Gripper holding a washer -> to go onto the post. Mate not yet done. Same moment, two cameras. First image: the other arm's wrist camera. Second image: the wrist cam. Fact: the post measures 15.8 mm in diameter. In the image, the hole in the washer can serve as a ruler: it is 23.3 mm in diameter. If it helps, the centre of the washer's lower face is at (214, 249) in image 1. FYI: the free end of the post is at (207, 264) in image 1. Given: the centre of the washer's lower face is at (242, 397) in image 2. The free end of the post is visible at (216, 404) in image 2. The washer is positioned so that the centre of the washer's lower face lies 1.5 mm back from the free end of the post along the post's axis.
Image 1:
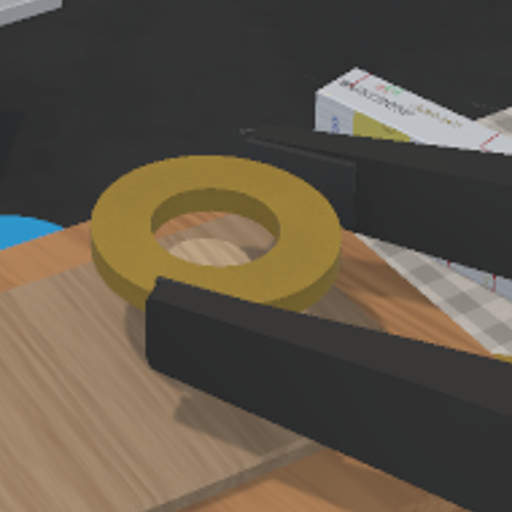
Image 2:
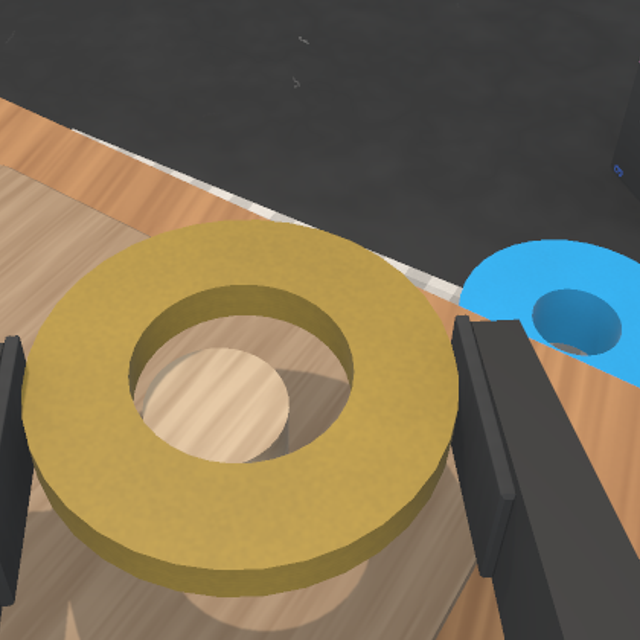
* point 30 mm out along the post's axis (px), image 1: (210, 123)
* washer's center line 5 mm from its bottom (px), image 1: (215, 226)
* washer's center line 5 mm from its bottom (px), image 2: (241, 367)
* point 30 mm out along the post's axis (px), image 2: (202, 196)
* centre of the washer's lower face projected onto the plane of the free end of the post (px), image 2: (243, 405)
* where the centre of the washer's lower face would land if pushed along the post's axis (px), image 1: (214, 256)
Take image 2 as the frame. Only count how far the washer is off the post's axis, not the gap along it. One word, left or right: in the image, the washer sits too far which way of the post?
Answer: right
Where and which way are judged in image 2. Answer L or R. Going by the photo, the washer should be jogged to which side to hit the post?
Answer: L
